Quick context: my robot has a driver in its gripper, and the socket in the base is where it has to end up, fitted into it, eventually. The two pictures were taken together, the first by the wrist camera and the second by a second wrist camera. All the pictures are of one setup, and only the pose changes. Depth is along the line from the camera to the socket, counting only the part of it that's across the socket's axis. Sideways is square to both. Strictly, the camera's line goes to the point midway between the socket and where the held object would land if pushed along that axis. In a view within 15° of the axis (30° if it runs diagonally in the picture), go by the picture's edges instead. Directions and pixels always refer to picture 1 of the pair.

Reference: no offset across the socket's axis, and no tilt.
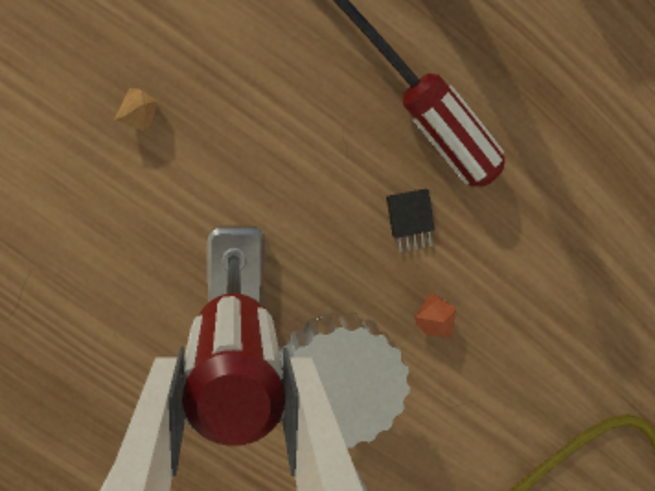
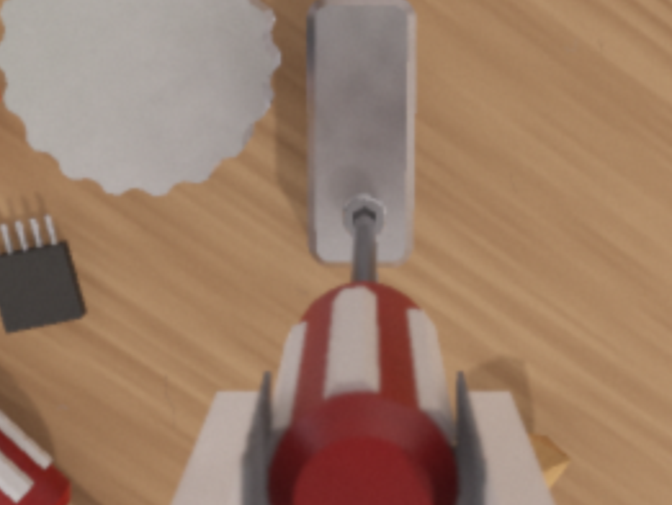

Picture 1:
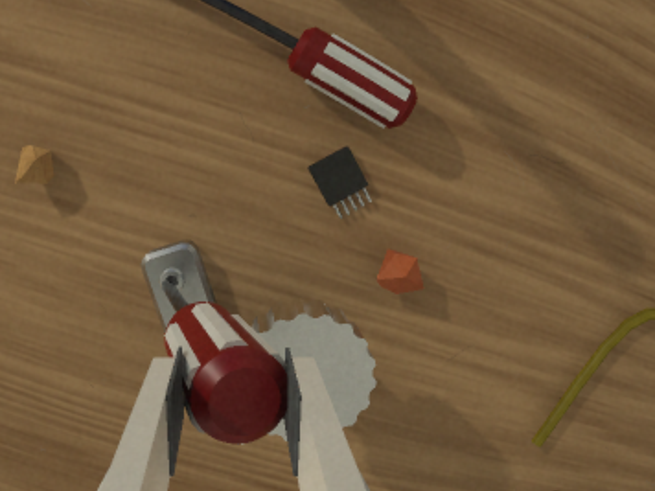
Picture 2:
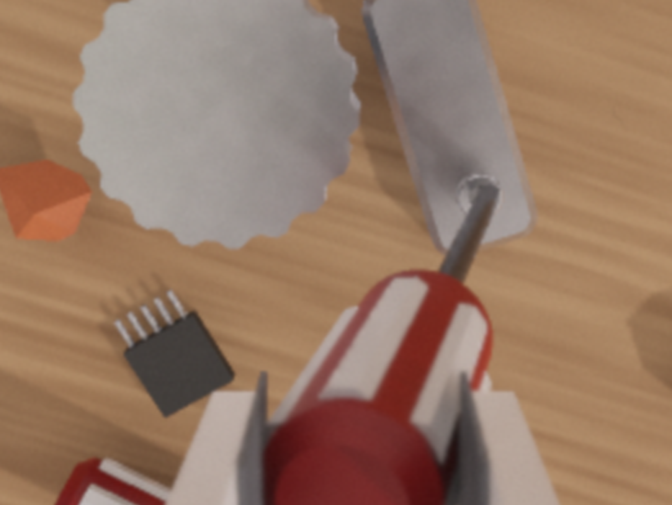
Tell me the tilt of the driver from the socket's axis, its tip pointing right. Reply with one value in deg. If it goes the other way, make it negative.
-10

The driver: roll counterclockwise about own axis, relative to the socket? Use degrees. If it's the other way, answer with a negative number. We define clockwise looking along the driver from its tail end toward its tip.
-20

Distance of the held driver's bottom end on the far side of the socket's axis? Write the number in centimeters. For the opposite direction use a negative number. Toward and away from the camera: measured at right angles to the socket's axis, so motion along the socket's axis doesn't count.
0.17

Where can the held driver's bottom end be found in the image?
(167, 285)

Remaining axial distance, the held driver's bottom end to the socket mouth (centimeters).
Hard to tell at this size: roughly 0.00 to 1.90 cm. A closer look would help.
